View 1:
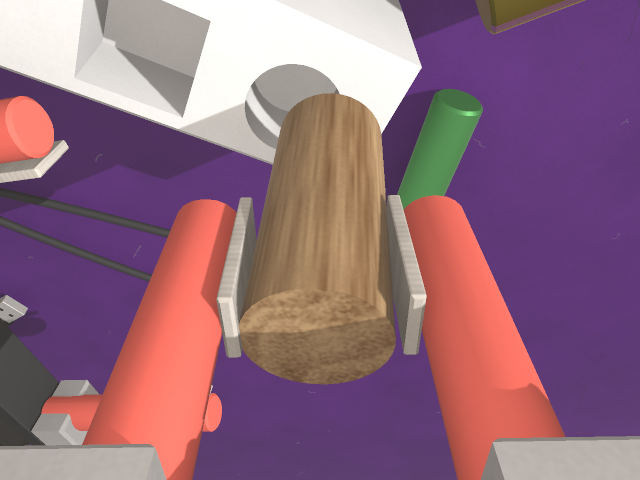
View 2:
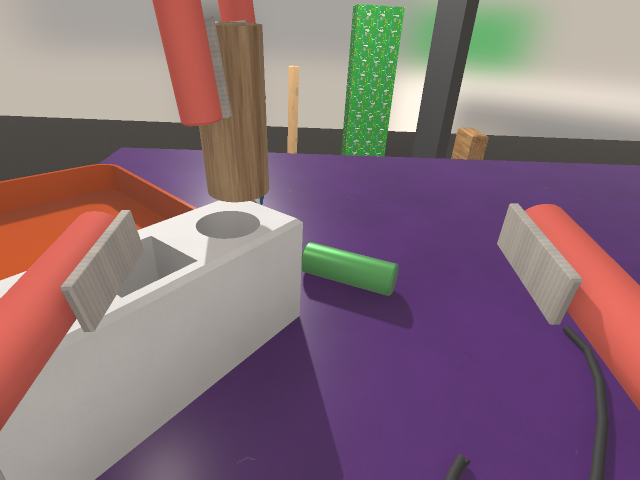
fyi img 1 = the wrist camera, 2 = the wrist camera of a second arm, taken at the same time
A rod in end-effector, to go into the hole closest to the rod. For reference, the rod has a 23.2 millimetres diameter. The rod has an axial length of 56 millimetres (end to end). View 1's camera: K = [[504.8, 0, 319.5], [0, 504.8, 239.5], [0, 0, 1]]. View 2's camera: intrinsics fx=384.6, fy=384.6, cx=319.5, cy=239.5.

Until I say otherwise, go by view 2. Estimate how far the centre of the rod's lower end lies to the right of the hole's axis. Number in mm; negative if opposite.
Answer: 5

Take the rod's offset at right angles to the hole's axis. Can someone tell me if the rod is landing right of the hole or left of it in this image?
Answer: It's landing right of it.

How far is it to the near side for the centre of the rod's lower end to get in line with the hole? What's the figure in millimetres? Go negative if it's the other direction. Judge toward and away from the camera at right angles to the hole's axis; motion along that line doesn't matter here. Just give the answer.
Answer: 7

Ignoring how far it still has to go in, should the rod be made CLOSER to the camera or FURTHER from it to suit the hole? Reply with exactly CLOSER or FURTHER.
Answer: CLOSER

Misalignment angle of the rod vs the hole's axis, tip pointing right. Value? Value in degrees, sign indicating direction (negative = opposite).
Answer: 2

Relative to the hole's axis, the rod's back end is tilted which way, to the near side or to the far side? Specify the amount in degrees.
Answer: Near side, 3°

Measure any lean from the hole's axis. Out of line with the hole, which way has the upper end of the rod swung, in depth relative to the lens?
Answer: Toward the lens
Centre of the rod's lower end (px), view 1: [330, 140]
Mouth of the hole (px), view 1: [294, 111]
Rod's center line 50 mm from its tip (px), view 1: [318, 312]
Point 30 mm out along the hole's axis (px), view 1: [289, 187]
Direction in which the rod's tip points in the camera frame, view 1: [0.05, -0.68, 0.74]
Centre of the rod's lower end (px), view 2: [239, 189]
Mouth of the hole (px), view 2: [228, 223]
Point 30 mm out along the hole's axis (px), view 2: [223, 145]
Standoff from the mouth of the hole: 11 mm
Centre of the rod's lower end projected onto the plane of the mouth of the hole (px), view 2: [240, 215]
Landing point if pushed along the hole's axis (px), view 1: [329, 116]

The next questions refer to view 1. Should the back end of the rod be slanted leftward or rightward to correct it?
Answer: It should be slanted rightward.
